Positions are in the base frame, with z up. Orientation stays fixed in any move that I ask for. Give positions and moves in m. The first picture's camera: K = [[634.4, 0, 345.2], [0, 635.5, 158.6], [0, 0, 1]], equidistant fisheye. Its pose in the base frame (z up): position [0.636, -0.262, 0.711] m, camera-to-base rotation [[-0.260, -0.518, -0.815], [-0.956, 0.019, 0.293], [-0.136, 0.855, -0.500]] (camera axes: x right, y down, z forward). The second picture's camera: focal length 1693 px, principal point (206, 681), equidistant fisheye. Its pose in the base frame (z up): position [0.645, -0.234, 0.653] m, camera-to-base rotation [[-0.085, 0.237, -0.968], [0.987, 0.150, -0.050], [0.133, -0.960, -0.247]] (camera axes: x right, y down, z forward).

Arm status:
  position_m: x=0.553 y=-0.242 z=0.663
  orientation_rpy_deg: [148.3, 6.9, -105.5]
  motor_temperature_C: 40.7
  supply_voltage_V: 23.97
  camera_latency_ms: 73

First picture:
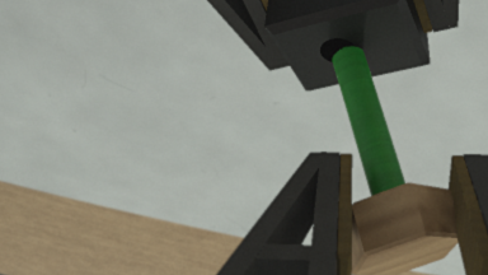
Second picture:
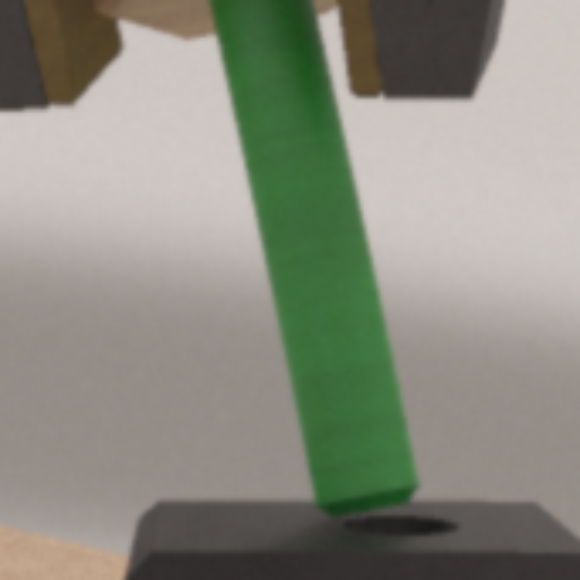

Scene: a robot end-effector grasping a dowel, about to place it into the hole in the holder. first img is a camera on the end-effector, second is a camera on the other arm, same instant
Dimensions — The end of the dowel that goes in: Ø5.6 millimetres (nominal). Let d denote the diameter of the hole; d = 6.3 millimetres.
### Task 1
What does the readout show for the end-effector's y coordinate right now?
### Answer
-0.242
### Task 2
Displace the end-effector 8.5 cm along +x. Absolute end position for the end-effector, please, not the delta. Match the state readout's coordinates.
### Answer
x=0.638 y=-0.242 z=0.663
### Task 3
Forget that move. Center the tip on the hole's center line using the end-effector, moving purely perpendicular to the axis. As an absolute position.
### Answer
x=0.553 y=-0.240 z=0.663
